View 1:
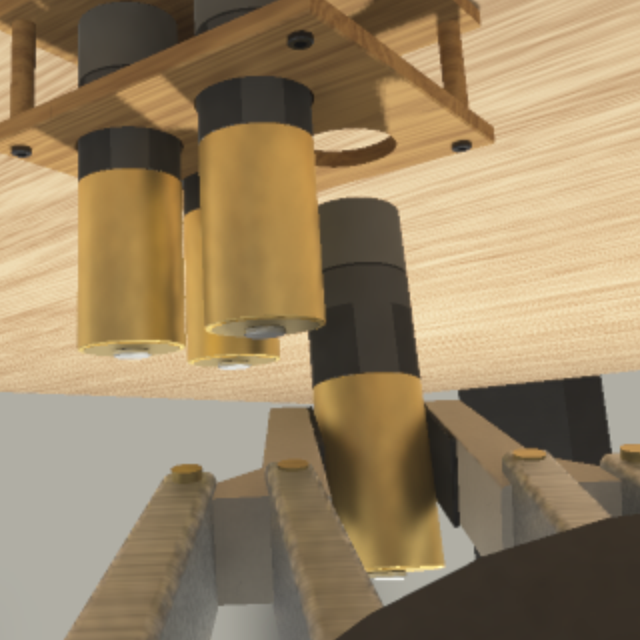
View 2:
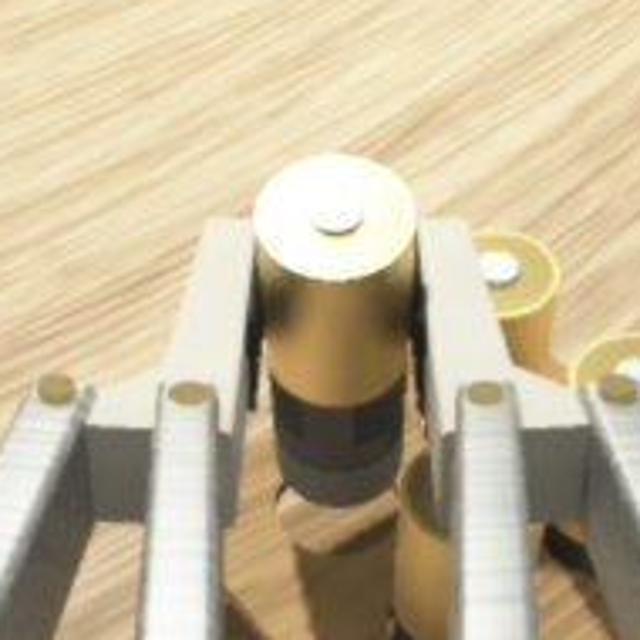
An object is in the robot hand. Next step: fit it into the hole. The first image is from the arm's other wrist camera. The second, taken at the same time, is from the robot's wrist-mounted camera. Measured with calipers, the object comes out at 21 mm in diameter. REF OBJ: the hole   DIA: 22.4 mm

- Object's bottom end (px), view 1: (348, 218)
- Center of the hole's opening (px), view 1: (344, 149)
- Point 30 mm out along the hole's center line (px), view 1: (354, 286)
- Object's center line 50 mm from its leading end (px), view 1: (374, 458)
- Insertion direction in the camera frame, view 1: [-0.04, -0.97, 0.24]
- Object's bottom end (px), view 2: (339, 456)
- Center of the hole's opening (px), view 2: (338, 504)
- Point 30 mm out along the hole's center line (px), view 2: (339, 405)
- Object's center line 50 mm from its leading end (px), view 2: (336, 297)
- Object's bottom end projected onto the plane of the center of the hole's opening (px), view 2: (339, 504)
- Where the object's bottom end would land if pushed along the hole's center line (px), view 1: (343, 149)
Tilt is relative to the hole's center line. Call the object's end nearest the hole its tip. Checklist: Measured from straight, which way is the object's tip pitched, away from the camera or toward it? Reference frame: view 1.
The tip is pitched 8° away from the camera.
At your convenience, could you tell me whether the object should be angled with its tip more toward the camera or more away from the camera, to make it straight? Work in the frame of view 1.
Toward
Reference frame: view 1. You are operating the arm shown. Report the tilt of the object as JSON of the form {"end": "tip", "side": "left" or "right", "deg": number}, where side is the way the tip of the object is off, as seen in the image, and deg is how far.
{"end": "tip", "side": "left", "deg": 2}
